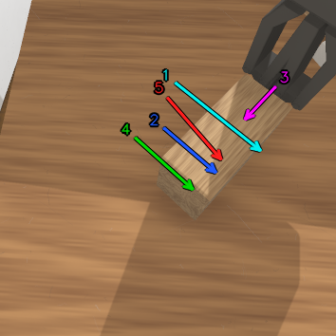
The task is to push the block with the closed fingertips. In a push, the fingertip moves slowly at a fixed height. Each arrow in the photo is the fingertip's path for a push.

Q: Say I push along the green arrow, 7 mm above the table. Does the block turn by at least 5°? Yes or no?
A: Yes
